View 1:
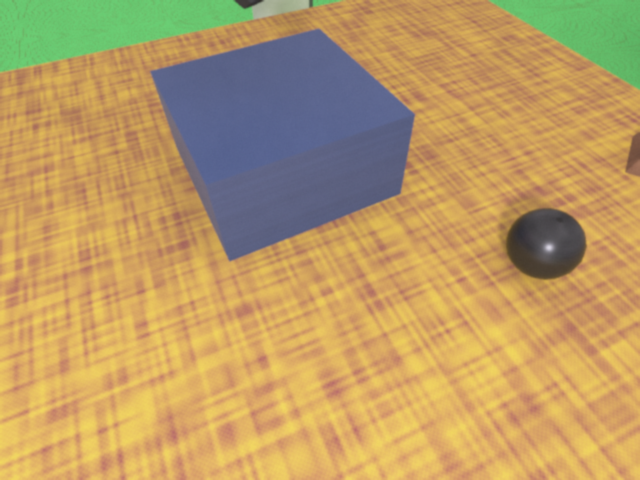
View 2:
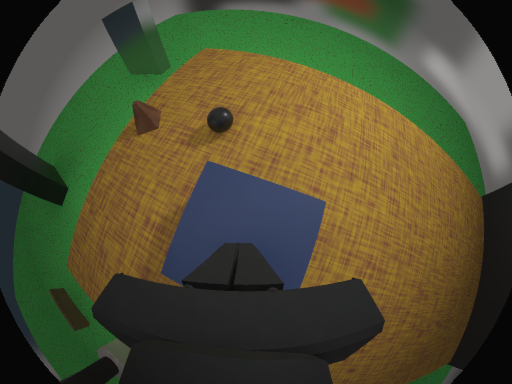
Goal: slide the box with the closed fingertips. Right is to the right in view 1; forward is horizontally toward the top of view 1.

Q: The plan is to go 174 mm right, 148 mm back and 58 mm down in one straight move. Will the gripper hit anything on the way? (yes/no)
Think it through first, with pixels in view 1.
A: Path of the gripper's tip: (258, 2) to (597, 249)
Height above the table: 134 mm to 75 mm
Nothing is in the way.
Answer: no
